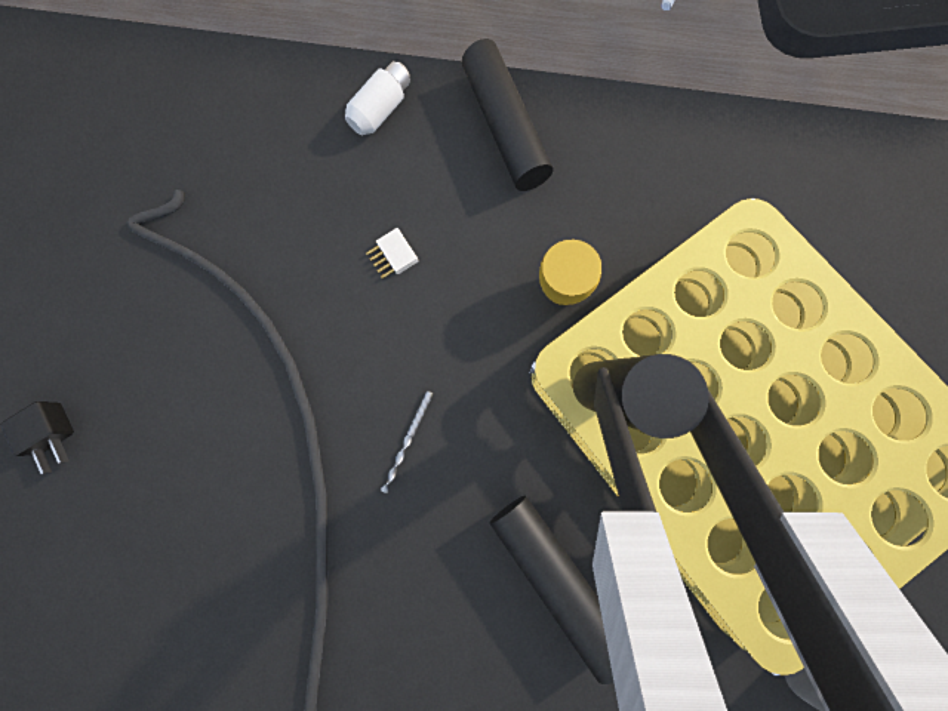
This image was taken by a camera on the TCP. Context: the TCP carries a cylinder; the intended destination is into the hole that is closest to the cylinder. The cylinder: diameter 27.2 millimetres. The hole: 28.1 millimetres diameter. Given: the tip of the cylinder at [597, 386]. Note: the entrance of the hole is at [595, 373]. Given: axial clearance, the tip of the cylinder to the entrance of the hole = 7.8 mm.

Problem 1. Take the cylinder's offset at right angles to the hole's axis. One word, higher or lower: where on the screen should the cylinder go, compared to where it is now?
higher
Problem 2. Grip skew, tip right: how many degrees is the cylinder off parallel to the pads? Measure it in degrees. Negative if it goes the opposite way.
0
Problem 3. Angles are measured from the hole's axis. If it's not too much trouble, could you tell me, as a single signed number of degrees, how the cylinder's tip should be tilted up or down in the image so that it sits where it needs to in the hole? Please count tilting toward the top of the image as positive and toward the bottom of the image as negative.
-7°
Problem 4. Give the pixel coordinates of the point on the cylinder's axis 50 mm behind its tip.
[622, 389]
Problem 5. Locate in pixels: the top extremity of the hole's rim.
[594, 348]
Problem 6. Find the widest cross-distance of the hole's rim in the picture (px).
51 px
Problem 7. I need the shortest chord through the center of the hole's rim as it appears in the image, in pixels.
49 px
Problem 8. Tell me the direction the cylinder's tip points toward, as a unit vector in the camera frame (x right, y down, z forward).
[0.06, 0.04, 1.00]
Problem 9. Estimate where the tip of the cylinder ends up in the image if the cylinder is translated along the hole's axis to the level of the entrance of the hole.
[595, 387]
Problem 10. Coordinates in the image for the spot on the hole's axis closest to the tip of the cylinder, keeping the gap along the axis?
[597, 371]
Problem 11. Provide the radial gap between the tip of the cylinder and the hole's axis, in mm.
8 mm
